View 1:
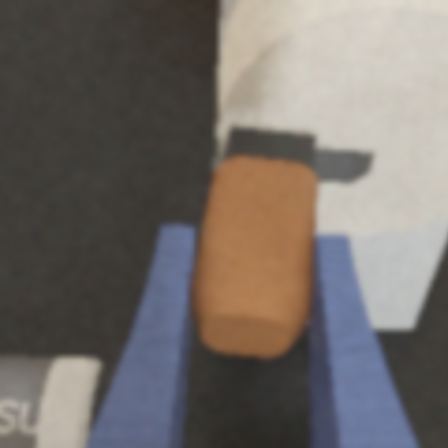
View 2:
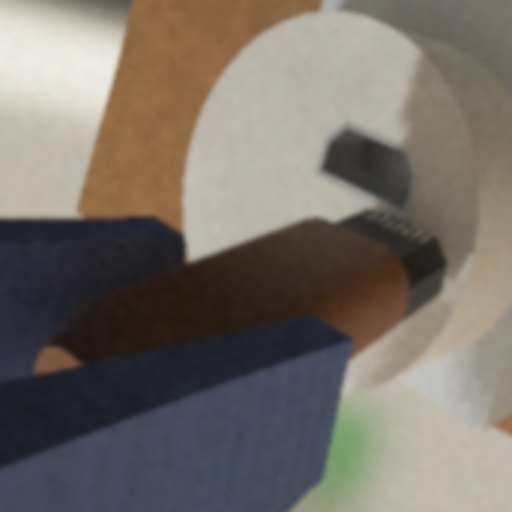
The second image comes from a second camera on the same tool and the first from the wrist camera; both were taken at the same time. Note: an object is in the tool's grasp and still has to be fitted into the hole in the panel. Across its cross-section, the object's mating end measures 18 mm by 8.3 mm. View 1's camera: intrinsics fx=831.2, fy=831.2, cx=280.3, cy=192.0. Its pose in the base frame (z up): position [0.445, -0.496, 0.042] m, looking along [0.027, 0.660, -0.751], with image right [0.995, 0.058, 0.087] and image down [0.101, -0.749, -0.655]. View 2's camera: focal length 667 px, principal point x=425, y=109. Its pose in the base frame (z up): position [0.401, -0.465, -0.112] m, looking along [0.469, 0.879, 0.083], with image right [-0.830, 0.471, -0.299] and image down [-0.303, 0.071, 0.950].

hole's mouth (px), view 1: x=324, y=165
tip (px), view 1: x=272, y=145
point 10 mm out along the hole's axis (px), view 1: x=326, y=200
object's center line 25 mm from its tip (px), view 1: x=261, y=223
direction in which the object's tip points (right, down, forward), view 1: [0.07, -0.62, 0.78]
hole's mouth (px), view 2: x=368, y=164
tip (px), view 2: x=397, y=245
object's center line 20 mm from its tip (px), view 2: x=316, y=288
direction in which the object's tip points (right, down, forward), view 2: [0.49, -0.10, 0.87]
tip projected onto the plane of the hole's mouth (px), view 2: x=409, y=243
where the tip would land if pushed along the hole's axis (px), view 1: x=272, y=133
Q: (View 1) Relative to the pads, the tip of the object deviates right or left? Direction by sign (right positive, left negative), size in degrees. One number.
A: 5
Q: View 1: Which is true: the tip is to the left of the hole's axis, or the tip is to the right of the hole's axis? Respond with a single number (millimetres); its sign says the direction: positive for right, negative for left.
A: -11.2
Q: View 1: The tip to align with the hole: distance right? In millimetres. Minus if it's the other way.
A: 11.2
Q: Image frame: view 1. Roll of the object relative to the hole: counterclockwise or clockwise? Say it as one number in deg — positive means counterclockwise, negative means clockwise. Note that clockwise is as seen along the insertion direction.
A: 1
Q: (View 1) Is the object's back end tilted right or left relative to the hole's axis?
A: left
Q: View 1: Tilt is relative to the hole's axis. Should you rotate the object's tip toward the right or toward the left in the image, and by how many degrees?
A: Toward the left, 4°
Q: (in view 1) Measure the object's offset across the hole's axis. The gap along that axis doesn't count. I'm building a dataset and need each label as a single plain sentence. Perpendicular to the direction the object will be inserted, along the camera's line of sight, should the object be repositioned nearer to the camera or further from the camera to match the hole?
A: It should be repositioned further from the camera.
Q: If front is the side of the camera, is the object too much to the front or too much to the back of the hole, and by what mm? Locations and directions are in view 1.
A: Too much to the front, 10.3 mm.
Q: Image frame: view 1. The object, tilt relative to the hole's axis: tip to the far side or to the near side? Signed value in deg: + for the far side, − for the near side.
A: 10
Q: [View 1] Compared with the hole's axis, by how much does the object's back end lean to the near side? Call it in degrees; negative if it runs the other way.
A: 10
